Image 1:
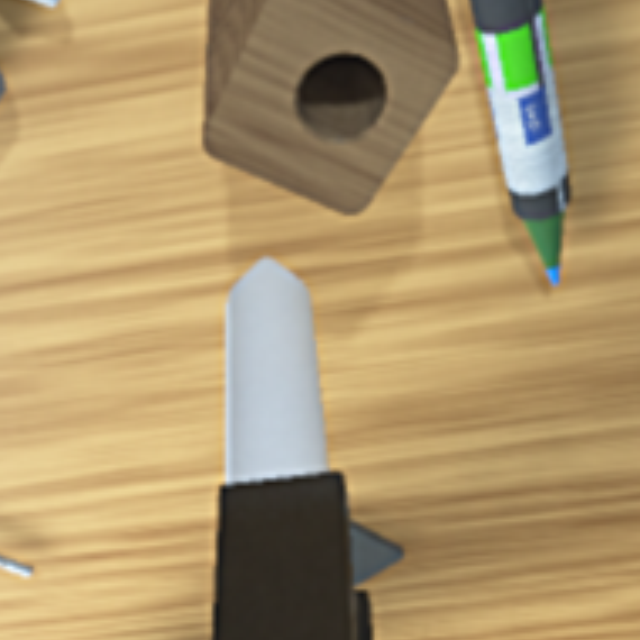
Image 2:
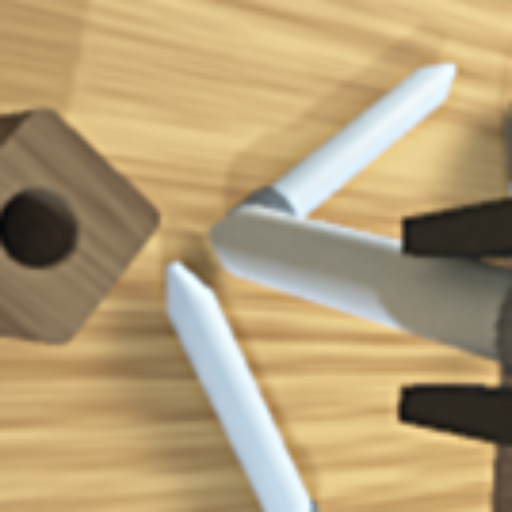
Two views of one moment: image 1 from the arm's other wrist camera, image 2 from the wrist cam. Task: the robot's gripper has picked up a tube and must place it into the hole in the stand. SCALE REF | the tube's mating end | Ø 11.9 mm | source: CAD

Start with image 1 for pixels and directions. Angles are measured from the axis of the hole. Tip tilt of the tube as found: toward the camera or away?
As found, the tip is tilted 9° away from the camera.

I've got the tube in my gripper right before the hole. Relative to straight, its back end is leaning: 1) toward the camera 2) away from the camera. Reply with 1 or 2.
1

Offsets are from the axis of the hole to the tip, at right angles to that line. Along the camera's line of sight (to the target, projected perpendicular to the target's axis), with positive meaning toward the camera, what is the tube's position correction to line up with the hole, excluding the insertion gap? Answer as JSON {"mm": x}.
{"mm": 1.8}

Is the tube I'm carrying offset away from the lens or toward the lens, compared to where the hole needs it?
It's offset away from the lens.

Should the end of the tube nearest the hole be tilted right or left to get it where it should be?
right

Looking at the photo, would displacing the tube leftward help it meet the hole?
No

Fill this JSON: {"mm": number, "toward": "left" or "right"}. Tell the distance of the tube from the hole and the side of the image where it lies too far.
{"mm": 13.2, "toward": "left"}
